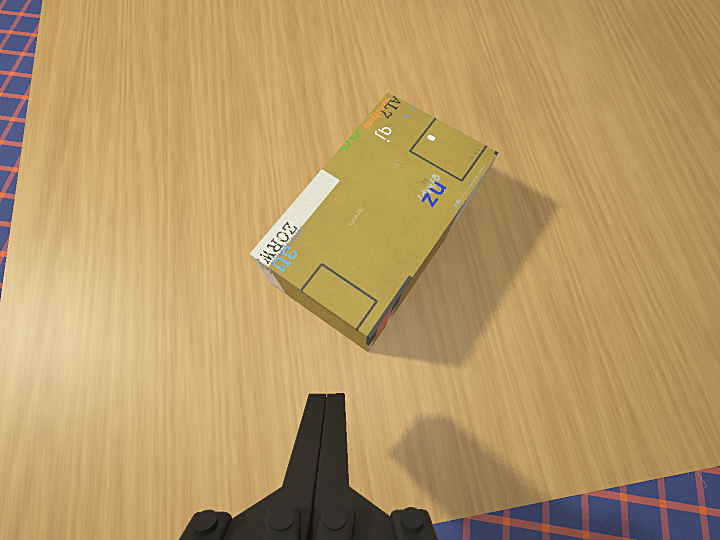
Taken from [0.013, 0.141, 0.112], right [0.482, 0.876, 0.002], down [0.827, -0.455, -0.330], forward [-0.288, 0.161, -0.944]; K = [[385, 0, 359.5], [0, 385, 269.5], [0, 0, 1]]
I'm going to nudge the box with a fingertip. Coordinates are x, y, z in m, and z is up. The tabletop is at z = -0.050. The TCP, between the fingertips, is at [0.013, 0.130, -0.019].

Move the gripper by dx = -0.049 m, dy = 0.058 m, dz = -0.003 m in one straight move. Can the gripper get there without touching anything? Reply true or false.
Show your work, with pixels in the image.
Path of the gripper's tip: [327, 419] to [405, 221]
Height above the table: 0.031 m to 0.028 m
After 0.021 m, a finger hits the box at [368, 335].
Answer: false

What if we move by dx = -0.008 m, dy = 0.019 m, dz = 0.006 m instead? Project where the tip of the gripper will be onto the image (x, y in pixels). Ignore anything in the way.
[368, 364]

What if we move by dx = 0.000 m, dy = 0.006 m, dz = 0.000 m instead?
[344, 410]

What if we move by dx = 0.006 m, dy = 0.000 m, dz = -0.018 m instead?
[338, 432]

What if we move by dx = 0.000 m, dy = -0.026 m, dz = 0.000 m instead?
[251, 464]
